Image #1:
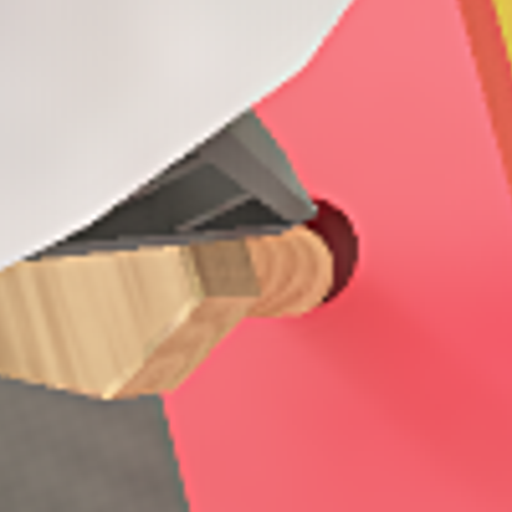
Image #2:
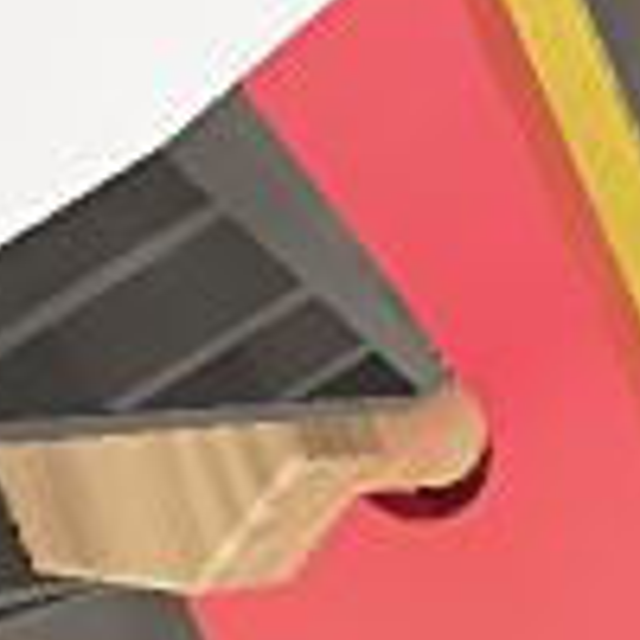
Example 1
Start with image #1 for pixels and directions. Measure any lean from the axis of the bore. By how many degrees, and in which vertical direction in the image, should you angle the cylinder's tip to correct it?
4° down

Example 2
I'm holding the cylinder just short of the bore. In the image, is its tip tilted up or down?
Up

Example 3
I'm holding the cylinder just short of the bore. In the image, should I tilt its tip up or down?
Down

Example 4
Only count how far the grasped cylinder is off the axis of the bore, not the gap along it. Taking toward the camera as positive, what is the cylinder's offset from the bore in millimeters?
-1 mm

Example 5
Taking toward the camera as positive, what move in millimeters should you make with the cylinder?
1 mm

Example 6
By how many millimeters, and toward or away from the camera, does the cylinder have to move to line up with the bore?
1 mm toward the camera.

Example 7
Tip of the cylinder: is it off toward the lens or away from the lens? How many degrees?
Away from the lens, 5°

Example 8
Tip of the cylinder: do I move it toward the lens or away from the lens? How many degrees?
Toward the lens, 5°

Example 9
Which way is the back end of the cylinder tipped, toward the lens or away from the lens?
Toward the lens

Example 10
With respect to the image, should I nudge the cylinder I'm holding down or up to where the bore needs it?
up
